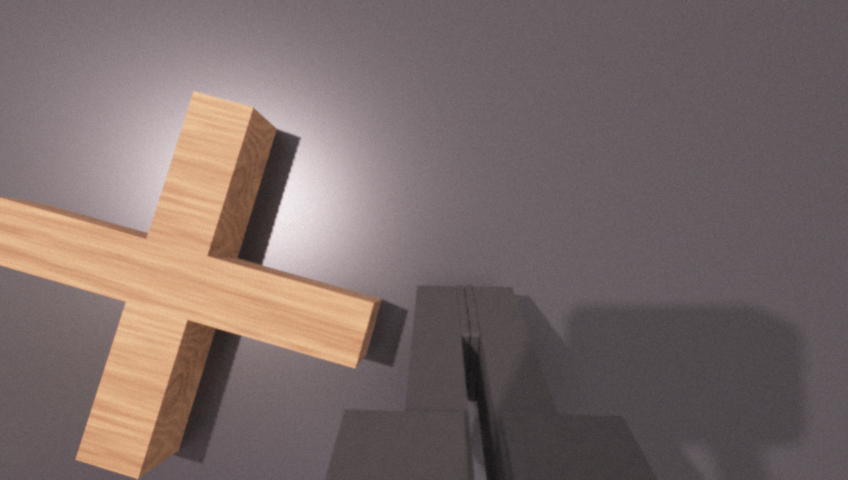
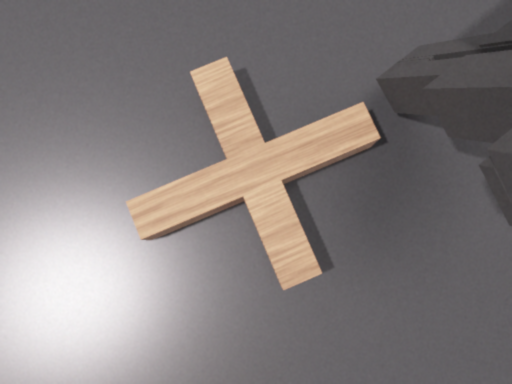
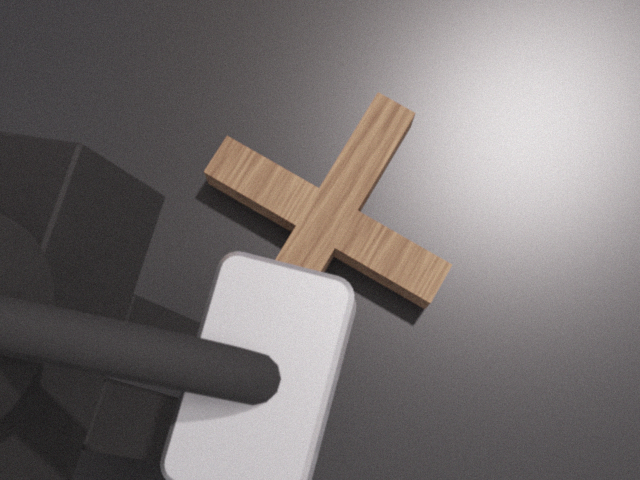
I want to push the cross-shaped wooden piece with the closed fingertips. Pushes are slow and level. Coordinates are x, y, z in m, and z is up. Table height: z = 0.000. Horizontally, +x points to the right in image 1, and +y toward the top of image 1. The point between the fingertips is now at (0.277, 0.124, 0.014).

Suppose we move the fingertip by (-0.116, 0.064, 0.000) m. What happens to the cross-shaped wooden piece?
It slides, and turns counterclockwise by about 55° (seen from above).
